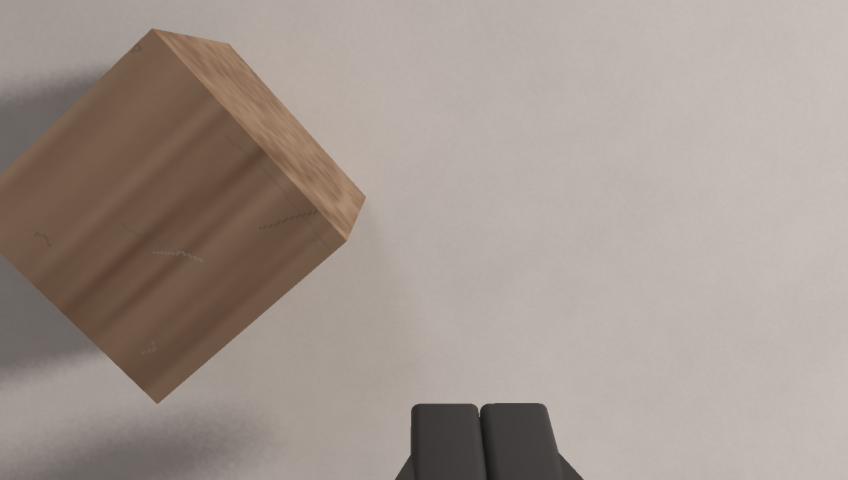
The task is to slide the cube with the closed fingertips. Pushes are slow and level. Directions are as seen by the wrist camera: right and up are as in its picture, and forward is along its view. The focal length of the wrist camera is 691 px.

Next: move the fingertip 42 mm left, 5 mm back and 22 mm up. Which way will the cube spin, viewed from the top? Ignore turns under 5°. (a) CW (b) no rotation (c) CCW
a

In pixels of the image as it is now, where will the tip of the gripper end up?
(215, 299)

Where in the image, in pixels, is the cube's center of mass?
(197, 204)

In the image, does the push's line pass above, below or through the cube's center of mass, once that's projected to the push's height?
Below it
